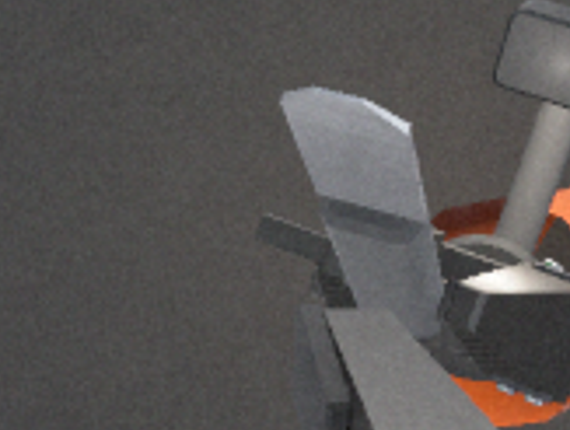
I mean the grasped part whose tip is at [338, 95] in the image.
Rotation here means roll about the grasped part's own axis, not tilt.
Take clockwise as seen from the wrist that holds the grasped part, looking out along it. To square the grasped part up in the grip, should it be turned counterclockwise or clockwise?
Counterclockwise
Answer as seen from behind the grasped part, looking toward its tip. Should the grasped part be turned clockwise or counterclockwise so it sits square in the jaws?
Counterclockwise
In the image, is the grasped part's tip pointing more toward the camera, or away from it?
Toward
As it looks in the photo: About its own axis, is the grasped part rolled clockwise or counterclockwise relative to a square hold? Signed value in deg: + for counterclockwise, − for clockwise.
5
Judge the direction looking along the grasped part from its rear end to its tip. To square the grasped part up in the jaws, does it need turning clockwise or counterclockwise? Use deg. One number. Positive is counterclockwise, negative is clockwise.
5
